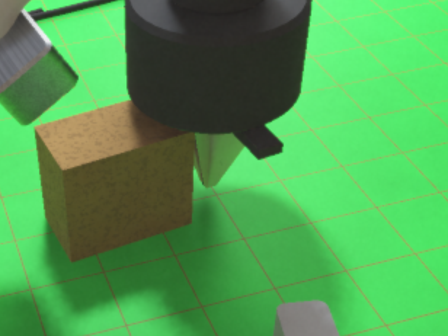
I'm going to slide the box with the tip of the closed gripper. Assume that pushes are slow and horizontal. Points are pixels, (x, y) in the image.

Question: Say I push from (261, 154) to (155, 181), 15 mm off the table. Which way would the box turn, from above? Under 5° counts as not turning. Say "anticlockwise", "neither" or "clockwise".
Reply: neither
